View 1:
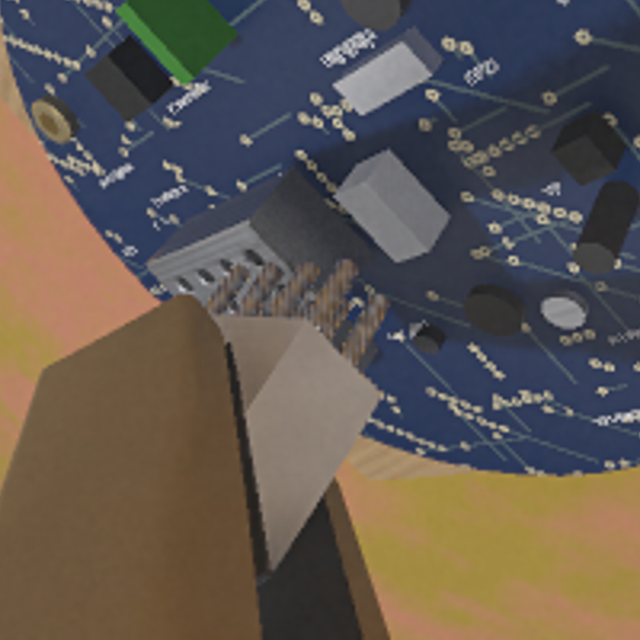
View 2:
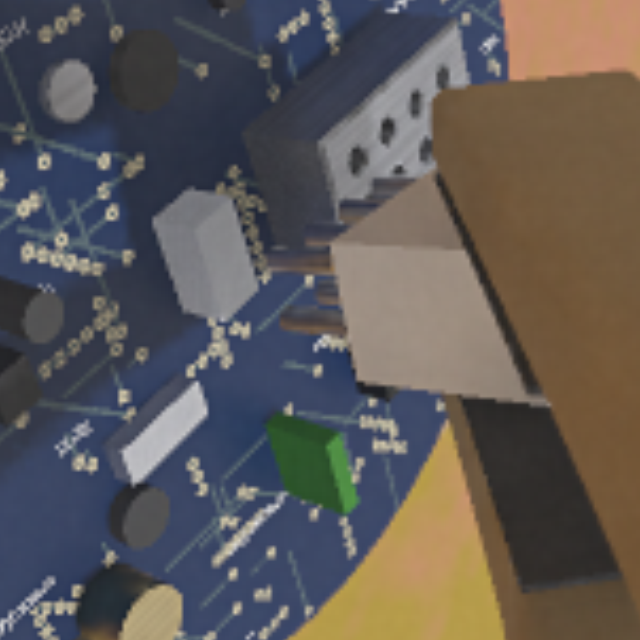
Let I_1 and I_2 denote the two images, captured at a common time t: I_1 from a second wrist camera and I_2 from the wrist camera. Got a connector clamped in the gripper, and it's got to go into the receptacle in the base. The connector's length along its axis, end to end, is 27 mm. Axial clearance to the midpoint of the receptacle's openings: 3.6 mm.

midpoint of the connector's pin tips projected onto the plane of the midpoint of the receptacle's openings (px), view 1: x=327, y=259
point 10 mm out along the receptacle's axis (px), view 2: x=502, y=154
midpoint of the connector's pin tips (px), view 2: x=334, y=250
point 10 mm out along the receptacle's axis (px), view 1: x=178, y=352
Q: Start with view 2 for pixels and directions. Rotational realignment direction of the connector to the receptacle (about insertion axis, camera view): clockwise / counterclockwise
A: counterclockwise
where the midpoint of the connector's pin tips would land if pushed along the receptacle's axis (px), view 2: x=299, y=242
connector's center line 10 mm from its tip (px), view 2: x=437, y=256
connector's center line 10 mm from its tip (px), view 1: x=253, y=369
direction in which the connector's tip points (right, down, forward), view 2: [-0.68, -0.02, 0.73]
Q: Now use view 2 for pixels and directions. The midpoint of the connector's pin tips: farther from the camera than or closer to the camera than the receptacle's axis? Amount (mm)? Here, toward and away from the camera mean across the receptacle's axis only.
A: 13.9 mm closer
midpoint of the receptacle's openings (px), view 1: x=231, y=289
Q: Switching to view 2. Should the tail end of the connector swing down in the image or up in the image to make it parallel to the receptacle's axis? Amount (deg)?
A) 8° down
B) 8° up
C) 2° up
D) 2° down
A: A
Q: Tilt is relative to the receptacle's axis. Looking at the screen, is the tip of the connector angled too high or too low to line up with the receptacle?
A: Too low
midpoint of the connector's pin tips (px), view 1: x=308, y=285
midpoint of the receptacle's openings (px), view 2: x=409, y=140
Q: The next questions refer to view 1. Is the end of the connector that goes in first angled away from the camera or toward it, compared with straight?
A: toward
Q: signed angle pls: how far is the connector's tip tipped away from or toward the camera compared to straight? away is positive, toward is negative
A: -6°
